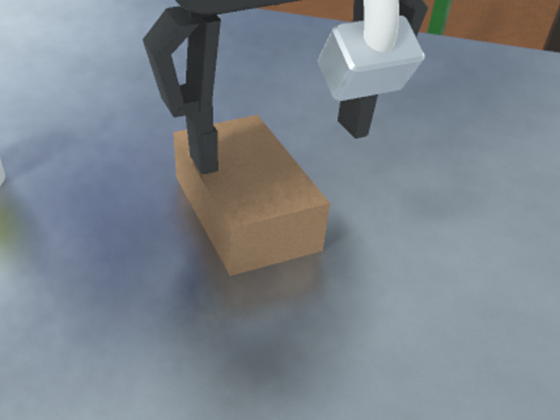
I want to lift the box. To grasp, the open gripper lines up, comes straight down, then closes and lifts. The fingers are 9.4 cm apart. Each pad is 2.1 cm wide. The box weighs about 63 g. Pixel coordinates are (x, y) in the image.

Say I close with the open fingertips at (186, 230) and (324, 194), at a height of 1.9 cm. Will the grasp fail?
No.
